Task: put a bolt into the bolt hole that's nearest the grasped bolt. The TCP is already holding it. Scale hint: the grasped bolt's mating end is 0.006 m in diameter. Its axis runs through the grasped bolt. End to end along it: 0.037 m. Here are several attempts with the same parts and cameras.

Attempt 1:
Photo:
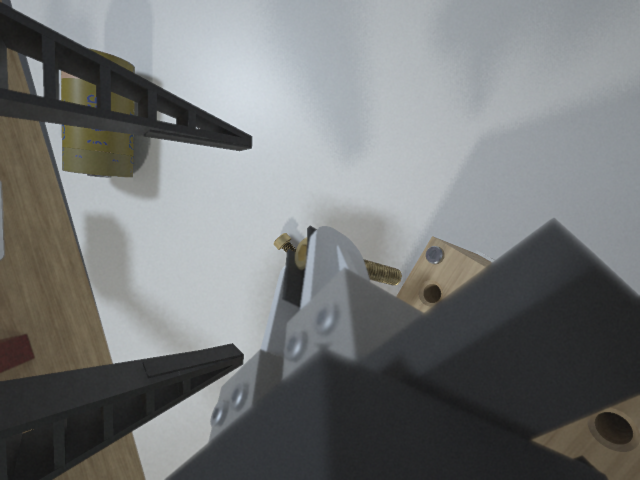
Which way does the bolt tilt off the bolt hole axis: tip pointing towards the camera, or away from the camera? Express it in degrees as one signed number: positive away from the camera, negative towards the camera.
-9.8
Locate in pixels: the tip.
[395, 277]

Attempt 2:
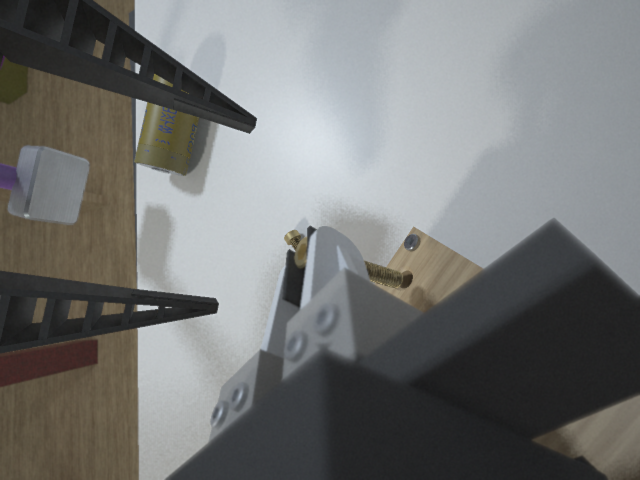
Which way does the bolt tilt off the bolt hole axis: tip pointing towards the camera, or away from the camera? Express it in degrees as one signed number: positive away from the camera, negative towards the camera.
2.0
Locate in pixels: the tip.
[397, 279]

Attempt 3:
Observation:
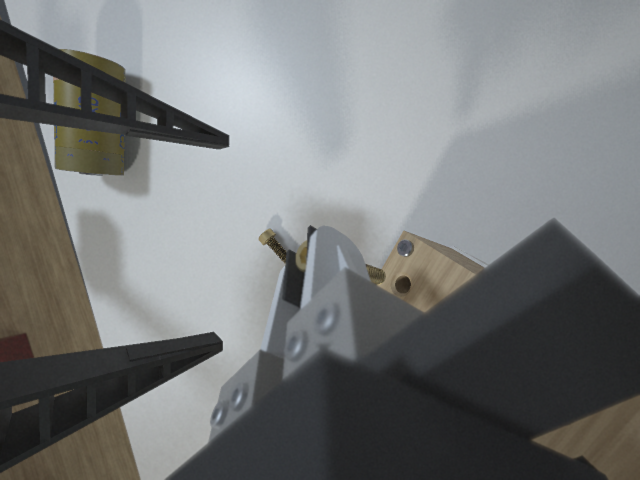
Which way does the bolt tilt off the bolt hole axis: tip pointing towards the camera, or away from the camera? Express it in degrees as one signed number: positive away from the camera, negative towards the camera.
3.5
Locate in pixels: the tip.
[379, 276]
